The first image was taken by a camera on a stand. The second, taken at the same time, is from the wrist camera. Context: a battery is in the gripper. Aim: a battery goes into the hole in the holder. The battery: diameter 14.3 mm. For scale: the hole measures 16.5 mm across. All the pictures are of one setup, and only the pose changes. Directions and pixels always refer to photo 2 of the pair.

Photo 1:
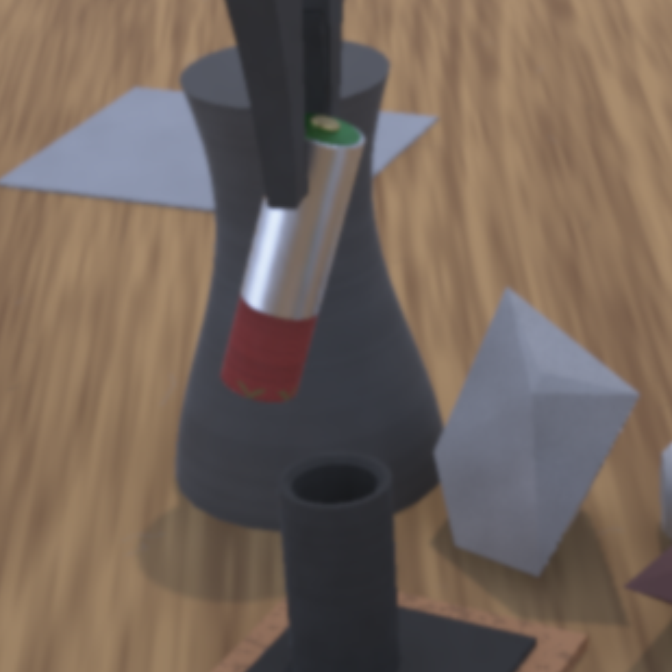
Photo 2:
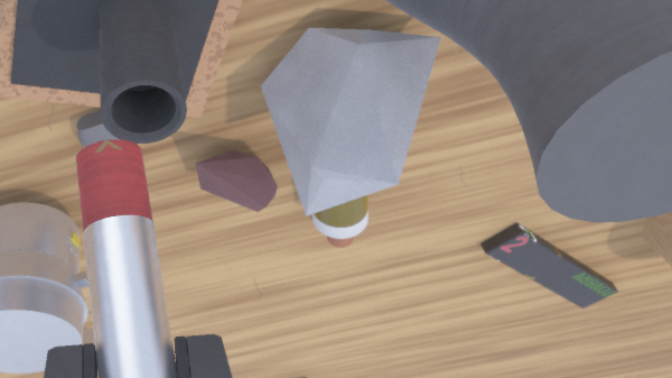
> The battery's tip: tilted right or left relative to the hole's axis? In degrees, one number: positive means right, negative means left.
-4
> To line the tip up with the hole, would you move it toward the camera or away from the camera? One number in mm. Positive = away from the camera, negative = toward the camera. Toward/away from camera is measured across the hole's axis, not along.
10.7
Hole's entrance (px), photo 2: (143, 113)
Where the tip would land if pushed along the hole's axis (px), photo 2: (106, 83)

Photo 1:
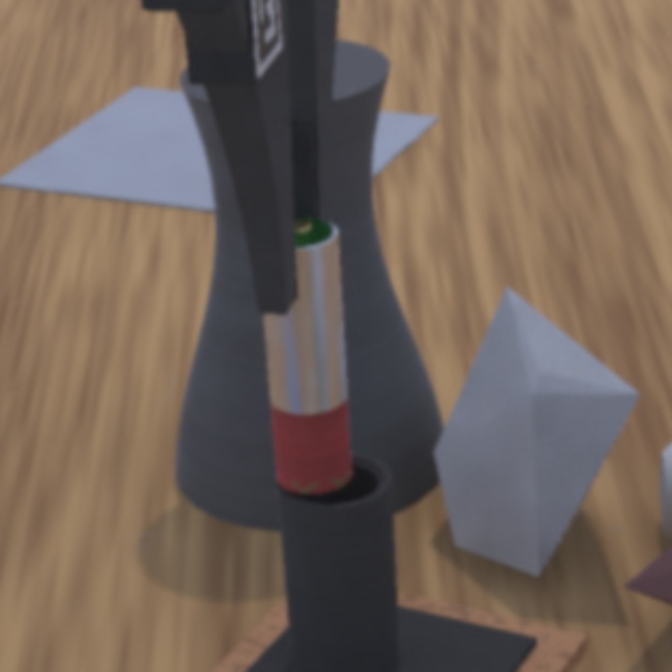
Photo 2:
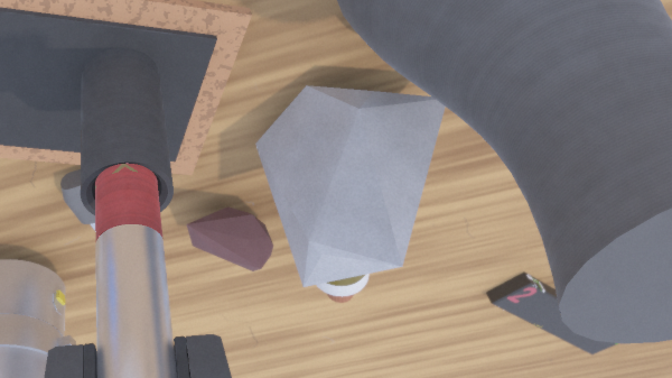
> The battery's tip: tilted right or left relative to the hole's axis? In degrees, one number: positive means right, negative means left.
0
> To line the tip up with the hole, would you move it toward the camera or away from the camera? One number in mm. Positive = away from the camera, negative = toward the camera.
3.9
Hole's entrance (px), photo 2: (127, 194)
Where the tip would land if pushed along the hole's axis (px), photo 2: (126, 182)

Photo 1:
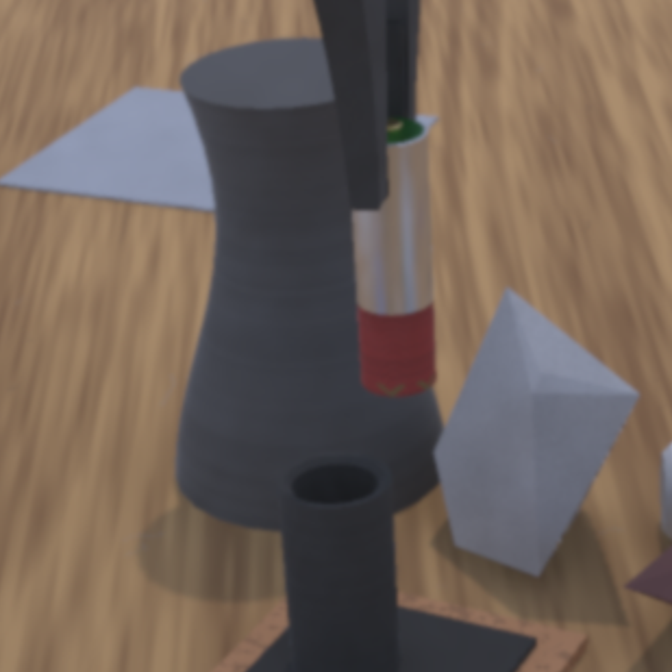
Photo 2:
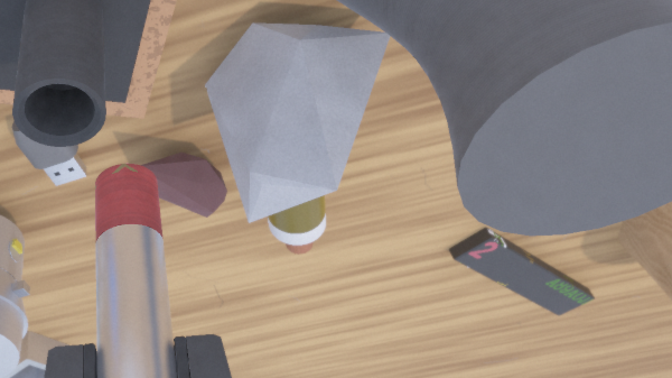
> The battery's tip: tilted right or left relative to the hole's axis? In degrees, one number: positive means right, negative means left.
0
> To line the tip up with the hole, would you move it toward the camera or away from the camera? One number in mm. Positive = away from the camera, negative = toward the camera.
-8.6
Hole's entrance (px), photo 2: (59, 114)
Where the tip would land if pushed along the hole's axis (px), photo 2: (123, 139)

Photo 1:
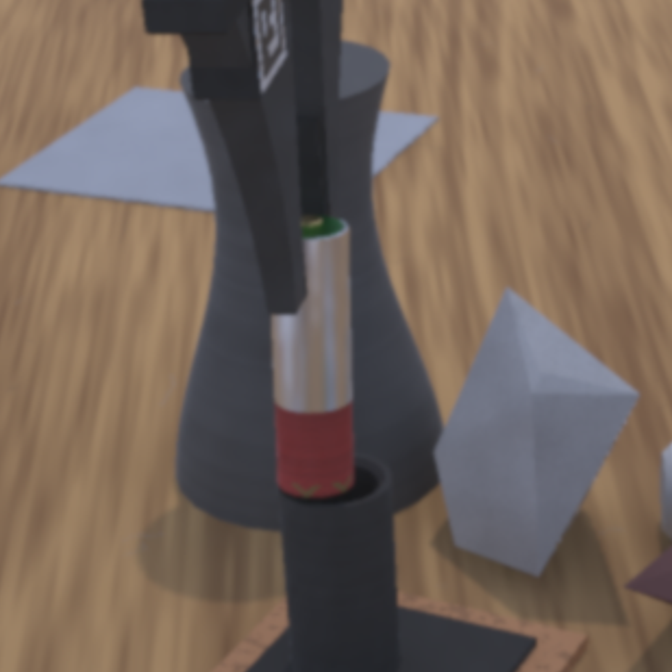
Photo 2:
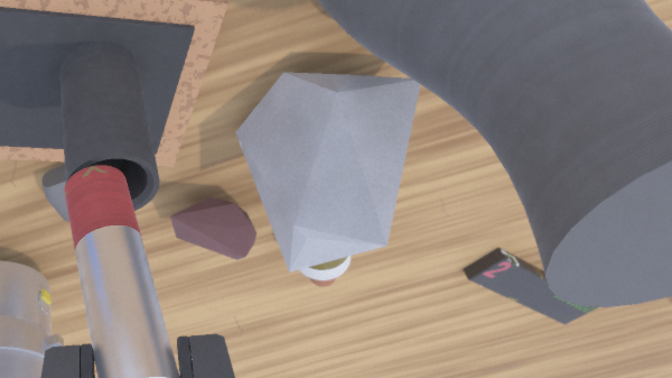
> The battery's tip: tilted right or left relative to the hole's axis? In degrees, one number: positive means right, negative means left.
-6
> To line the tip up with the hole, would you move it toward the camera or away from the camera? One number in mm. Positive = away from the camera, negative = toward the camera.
2.5
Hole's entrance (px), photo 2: (113, 186)
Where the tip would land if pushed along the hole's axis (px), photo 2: (94, 181)

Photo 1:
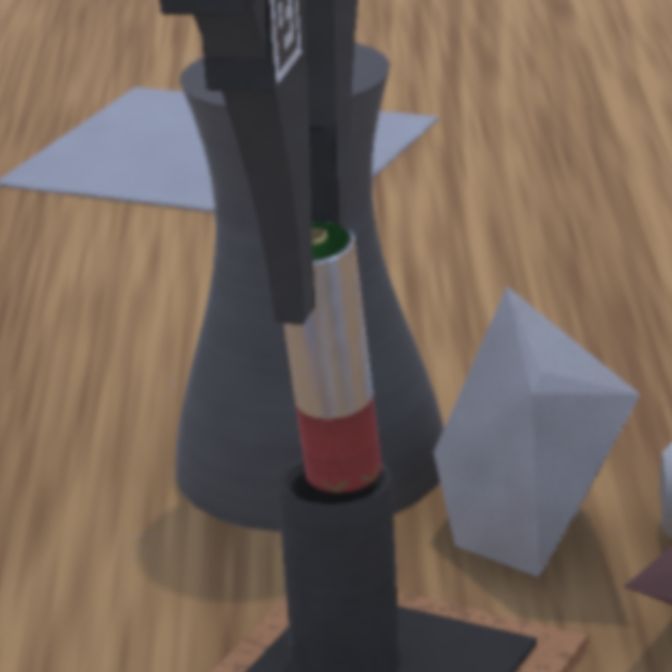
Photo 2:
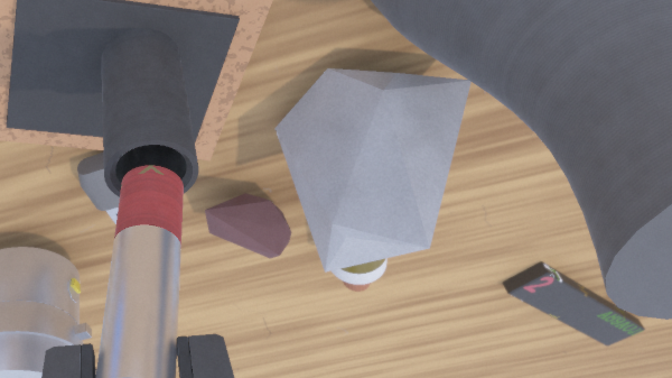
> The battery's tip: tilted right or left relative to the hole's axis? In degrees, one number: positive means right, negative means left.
8
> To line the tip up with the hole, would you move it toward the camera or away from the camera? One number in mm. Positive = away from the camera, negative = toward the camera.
-2.0
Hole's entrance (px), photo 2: (151, 173)
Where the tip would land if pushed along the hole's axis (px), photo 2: (151, 179)
